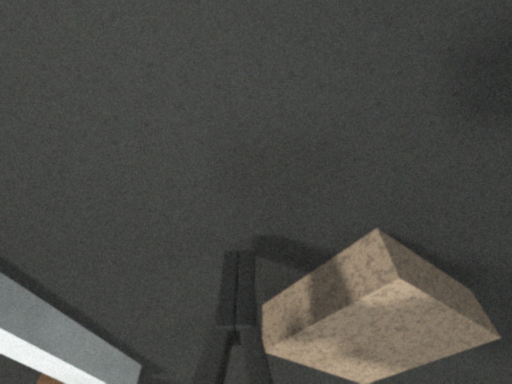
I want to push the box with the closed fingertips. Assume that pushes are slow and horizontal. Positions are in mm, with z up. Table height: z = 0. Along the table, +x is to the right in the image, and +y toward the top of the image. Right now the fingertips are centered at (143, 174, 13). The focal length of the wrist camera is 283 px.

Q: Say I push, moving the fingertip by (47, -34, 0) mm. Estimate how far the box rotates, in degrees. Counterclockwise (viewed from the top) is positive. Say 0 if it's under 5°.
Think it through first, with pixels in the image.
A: The push goes from (240, 260) to (336, 303).
In the image, it goes mostly right.
The center of mass is at (369, 319).
The push's line passes through the center of mass.
Pushing right, through the center of mass, slides it with almost no turn.
Answer: 0

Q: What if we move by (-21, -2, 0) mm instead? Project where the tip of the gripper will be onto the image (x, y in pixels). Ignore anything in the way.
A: (190, 263)

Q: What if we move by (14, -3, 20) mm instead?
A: (275, 308)

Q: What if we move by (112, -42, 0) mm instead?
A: (460, 312)

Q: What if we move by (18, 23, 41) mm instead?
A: (298, 337)
